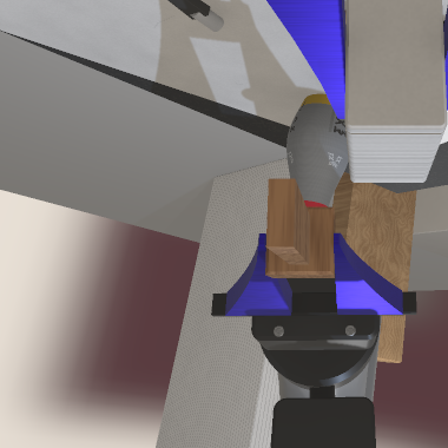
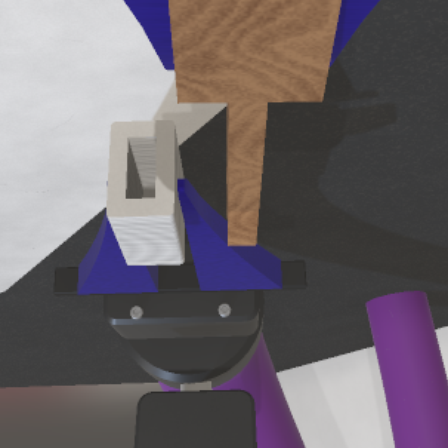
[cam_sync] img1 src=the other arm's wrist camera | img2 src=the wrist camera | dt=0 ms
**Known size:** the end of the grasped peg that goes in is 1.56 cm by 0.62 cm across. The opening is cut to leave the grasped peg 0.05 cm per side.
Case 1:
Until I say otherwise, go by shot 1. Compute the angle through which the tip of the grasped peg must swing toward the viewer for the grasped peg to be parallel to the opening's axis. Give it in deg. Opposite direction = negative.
-2.9
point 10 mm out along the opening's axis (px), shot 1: [386, 138]
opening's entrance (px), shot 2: [141, 167]
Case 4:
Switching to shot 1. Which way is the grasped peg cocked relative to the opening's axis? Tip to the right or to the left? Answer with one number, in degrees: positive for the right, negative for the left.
1.1
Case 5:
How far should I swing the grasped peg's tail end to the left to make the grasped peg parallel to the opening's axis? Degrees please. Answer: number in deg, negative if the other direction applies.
-1.1
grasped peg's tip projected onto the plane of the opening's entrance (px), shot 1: [274, 202]
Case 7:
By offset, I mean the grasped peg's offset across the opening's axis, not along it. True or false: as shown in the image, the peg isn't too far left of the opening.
False
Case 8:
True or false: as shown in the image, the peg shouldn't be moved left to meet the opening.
True
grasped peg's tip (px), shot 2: [240, 212]
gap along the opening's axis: 11 mm
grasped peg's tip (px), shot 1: [280, 212]
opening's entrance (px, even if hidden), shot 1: [387, 125]
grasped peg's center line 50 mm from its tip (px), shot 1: [296, 235]
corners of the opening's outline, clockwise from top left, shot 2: [128, 137], [156, 136], [155, 197], [125, 198]
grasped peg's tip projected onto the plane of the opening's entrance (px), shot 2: [241, 230]
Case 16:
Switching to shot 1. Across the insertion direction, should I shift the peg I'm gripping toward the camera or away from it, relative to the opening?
I should shift it away from the camera.
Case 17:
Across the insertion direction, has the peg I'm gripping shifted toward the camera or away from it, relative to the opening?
It has shifted toward the camera.
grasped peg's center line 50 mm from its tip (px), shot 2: [245, 92]
